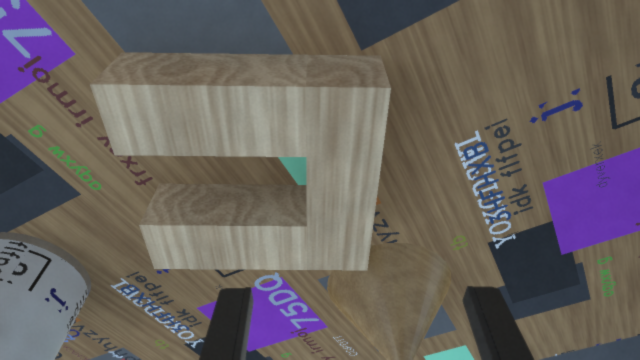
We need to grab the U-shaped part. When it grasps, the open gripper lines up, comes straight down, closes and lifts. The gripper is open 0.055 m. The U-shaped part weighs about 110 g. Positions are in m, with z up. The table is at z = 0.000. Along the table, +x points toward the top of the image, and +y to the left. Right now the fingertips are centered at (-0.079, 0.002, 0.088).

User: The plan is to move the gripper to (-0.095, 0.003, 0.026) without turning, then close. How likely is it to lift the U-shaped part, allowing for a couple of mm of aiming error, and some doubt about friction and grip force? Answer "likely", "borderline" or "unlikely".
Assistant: borderline

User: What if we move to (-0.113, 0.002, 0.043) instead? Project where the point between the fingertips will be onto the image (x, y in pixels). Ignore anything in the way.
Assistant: (344, 254)

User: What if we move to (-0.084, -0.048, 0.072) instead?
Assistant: (519, 260)

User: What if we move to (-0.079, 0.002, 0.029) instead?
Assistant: (346, 162)

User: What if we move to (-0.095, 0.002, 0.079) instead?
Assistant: (353, 302)

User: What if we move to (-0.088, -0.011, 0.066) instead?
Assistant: (392, 254)

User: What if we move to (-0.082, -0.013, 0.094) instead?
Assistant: (415, 323)

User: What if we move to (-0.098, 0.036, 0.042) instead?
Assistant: (253, 224)
